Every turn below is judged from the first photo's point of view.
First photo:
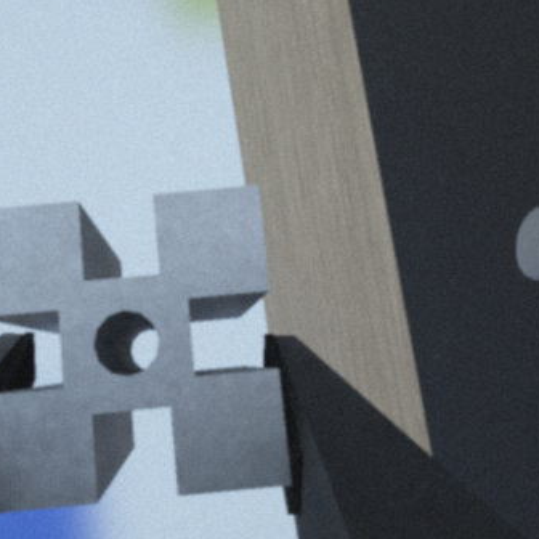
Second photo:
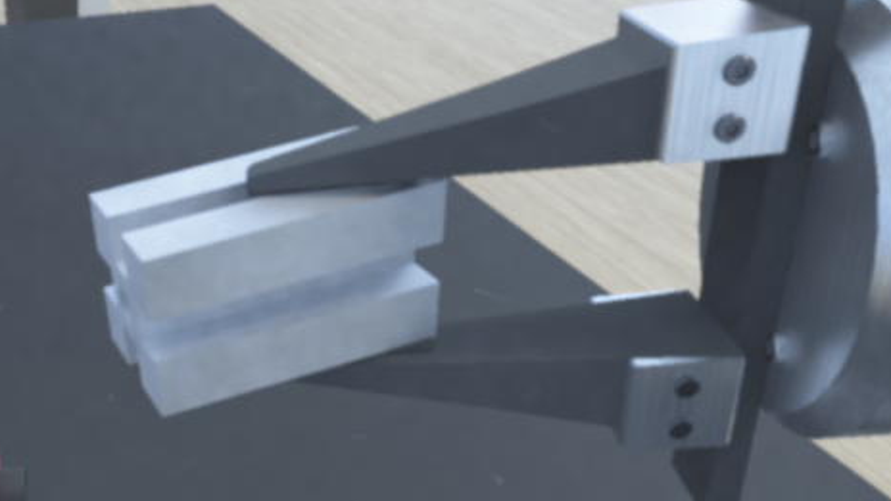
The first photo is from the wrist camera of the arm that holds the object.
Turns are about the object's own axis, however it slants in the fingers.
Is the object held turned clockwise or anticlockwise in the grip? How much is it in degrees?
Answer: anticlockwise, 6 degrees

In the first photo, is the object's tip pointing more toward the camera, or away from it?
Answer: away
